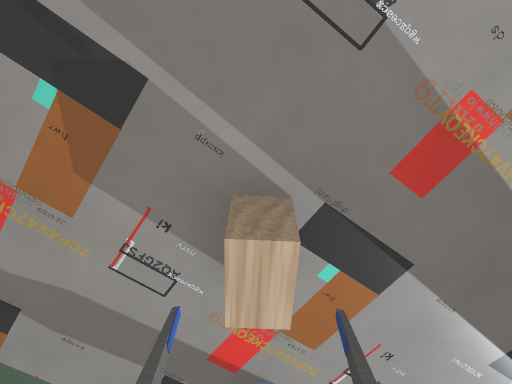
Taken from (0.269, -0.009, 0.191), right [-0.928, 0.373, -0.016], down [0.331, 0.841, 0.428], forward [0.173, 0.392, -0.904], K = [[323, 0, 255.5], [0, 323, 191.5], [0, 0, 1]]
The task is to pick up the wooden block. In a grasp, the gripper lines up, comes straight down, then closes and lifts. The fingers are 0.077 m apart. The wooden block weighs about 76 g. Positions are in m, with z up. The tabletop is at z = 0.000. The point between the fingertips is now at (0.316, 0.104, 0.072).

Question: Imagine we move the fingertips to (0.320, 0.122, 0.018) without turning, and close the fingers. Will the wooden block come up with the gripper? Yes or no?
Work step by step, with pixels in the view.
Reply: Open fingertips: (206, 269) and (320, 271)
Their height above the table: 0.018 m
Way in: clear.
The fingers overlap it by 0.034 m from their tips.
Width at the pads: 0.038 m
Once gripped, the pads press on it head-on.
Weight: about 76 g
Center of mass: (260, 258), 0.016 m horizontally from the middle of where it's gripped
The pads can hold that.
Answer: Yes
